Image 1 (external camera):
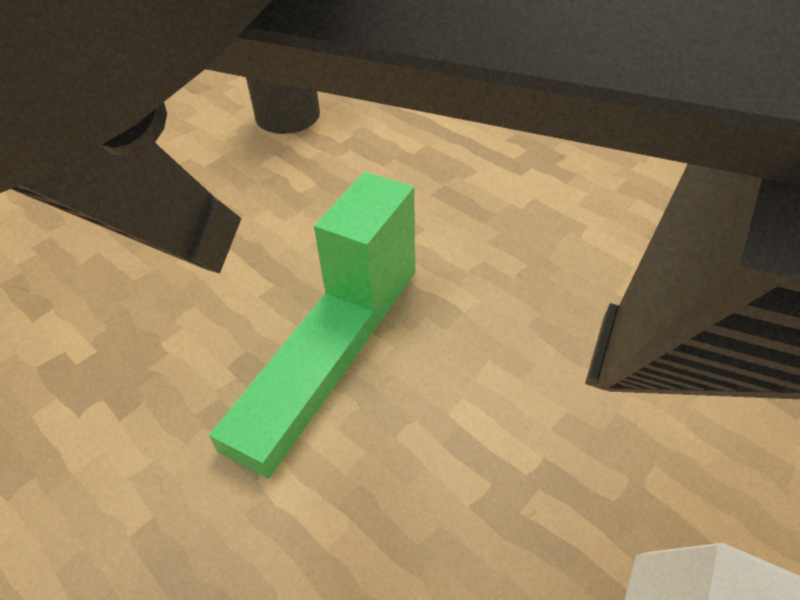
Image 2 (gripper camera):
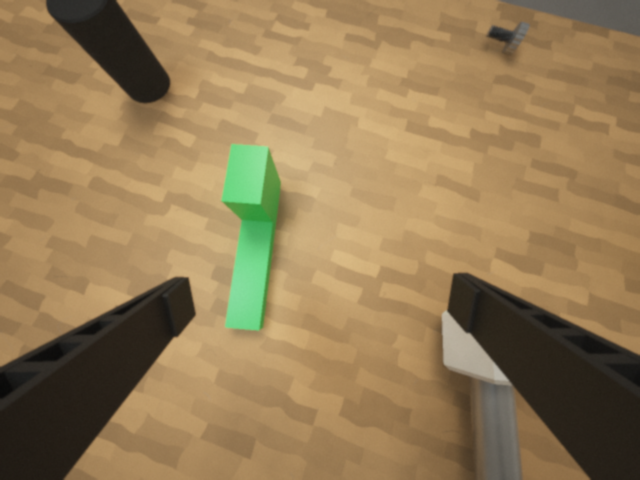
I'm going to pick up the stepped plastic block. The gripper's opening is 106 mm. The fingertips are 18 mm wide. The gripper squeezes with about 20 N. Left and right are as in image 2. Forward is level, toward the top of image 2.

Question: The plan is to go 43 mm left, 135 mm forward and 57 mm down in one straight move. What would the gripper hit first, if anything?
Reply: Nothing
